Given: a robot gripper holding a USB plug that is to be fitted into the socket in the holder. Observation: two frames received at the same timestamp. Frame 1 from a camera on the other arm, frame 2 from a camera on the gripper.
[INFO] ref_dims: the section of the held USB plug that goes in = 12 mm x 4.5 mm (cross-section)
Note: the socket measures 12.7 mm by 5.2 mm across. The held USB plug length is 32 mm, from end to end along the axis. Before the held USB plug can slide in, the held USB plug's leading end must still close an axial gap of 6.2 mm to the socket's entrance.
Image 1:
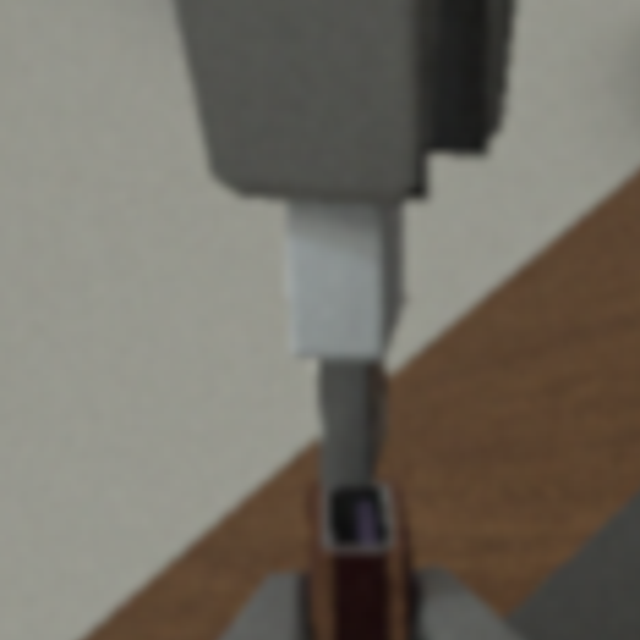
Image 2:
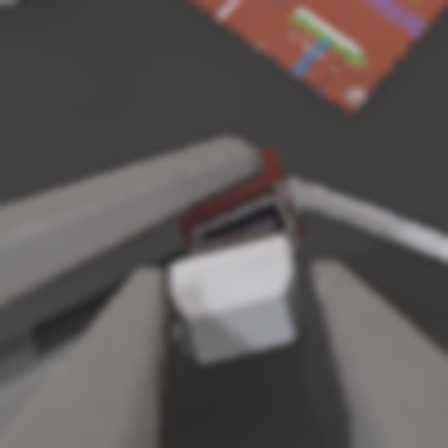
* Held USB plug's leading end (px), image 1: (355, 460)
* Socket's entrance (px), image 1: (357, 515)
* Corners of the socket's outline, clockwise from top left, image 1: (327, 488), (382, 486), (389, 545), (330, 547)
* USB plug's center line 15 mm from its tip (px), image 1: (350, 298)
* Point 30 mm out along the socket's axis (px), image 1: (346, 193)
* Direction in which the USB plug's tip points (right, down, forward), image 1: [0.04, 0.87, 0.49]
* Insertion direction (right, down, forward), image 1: [0.04, 0.87, 0.49]
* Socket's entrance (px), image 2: (243, 231)
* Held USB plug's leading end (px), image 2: (232, 249)
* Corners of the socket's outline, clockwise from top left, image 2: (196, 234), (275, 198), (290, 229), (211, 265)
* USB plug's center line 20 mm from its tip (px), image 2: (237, 296)
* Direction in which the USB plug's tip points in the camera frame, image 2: [-0.02, -0.33, 0.94]
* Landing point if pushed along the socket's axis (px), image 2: (231, 237)
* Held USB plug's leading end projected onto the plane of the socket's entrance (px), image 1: (357, 524)
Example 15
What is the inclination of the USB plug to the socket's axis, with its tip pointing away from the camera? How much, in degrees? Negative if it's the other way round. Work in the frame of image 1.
0.0
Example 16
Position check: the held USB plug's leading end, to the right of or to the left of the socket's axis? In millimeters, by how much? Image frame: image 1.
0.0 mm
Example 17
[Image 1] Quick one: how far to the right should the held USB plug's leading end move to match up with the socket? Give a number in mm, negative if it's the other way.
0.0
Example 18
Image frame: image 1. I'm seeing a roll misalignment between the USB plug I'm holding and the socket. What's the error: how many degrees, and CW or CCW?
10.3° CW
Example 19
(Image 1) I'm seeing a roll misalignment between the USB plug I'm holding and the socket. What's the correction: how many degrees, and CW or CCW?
10.3° CCW
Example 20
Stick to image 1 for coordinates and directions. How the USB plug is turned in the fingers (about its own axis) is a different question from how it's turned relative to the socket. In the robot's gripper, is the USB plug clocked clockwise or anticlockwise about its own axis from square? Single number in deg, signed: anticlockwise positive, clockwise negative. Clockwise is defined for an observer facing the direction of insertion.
12.6
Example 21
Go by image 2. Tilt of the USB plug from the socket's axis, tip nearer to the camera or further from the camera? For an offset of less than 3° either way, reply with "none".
none
